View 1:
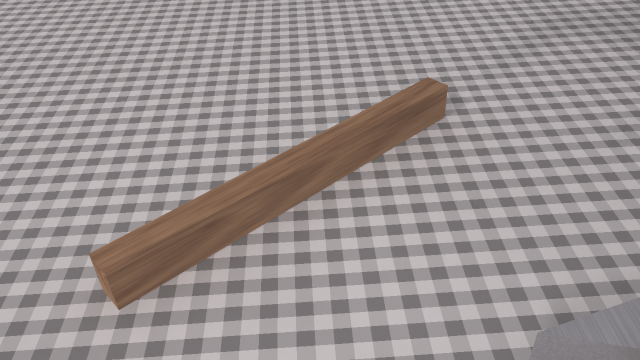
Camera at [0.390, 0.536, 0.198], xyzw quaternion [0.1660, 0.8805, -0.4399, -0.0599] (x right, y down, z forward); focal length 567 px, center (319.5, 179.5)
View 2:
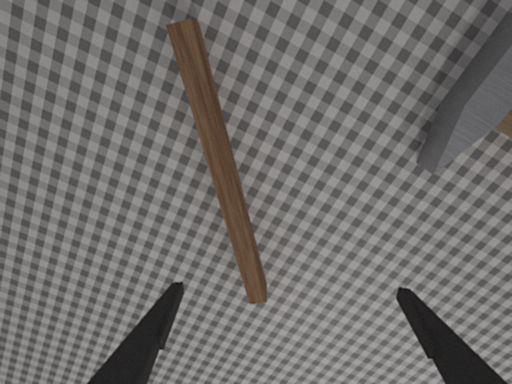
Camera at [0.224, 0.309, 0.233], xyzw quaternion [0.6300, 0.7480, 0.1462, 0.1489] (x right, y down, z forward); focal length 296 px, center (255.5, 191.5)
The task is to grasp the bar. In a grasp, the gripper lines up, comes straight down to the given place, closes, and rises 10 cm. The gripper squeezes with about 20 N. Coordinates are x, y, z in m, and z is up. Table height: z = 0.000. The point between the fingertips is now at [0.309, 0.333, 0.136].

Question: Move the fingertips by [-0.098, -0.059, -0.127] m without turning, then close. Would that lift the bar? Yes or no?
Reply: Yes

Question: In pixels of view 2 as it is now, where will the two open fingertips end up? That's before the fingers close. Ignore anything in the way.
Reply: [155, 31] and [287, 30]
